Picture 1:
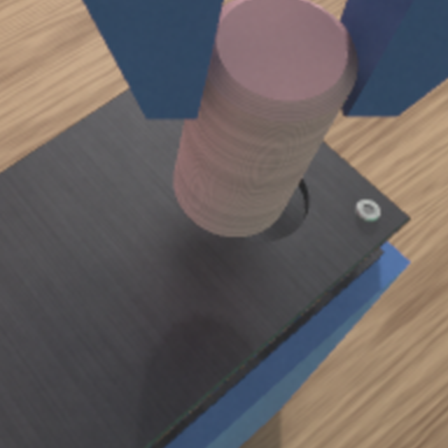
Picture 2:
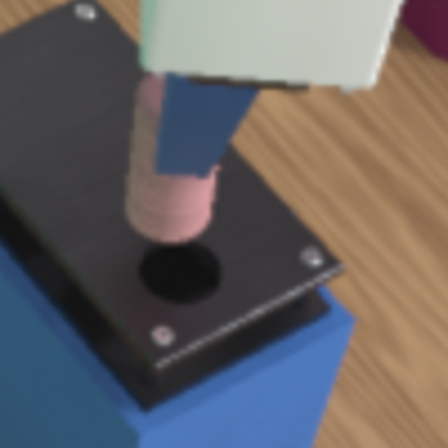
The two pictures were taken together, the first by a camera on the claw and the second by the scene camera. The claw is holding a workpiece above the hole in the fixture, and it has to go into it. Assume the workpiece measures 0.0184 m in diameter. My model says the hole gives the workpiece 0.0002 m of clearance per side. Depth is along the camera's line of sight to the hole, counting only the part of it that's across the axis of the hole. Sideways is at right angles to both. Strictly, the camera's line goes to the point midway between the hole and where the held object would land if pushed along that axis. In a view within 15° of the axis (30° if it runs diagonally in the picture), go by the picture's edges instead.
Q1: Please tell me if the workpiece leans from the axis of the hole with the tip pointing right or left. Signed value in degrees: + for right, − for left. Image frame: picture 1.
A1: -2
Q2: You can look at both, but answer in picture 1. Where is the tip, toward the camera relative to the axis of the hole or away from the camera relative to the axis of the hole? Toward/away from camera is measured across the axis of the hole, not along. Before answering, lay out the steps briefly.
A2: Picture 1: tip at (228, 187), hole at (256, 193)
Picture 2: tip at (167, 213), hole at (179, 270)
Let g be the gap along the axis, d the offset away from picture 1's camera, and s the offset to the right in picture 1
s ≈ -4.6 mm
In picture 1 it looks -0.6 mm out along the axis: 0.49 g + 0.87 d + 0.03 s = -0.6
In picture 2 it looks 11.6 mm out along the axis: 0.61 g - 0.16 d - 0.77 s = 11.6
Solving: g = 11.4 mm, d = -6.9 mm
=> toward
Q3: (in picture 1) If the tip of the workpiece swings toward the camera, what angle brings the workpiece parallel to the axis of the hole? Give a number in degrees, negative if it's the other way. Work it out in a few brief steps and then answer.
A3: If it were straight, the workpiece would be seen about 29° from end-on
It's seen about 25° from end-on
Its tail end leans 29 - 25 = 4° toward the camera, so its tip points away from the camera
=> 4
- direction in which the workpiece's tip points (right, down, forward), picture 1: [0.02, 0.51, 0.86]
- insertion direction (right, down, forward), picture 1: [0.02, 0.57, 0.82]
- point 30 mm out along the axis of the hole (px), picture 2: (201, 186)
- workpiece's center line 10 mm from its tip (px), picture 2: (170, 185)
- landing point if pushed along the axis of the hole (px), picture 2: (159, 243)
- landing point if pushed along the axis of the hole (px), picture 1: (220, 216)
